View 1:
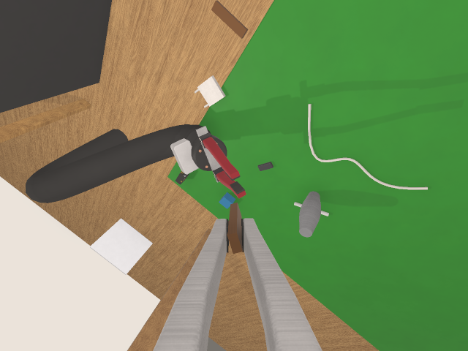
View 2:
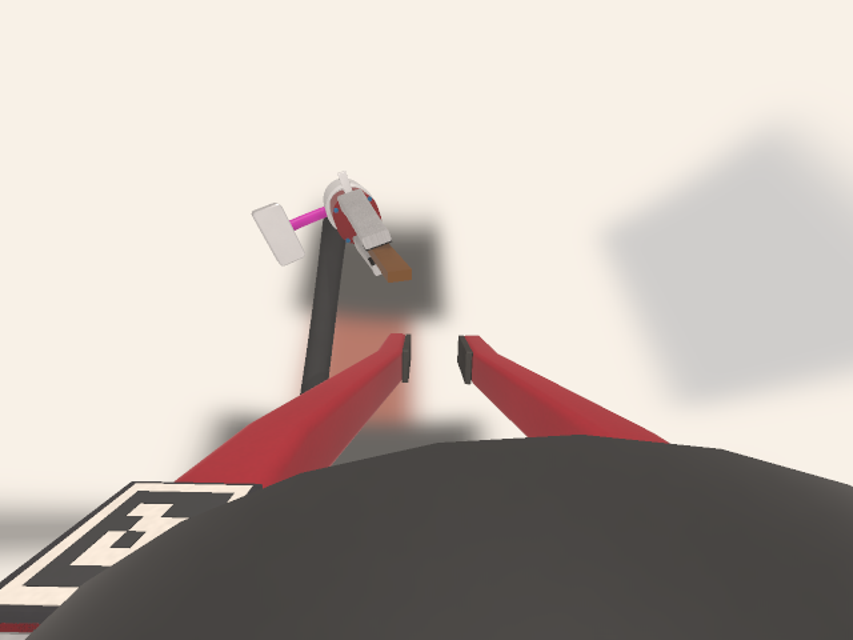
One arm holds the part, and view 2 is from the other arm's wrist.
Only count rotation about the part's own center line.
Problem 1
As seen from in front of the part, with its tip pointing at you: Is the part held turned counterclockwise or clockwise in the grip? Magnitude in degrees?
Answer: clockwise, 15°

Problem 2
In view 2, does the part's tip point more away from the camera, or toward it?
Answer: toward
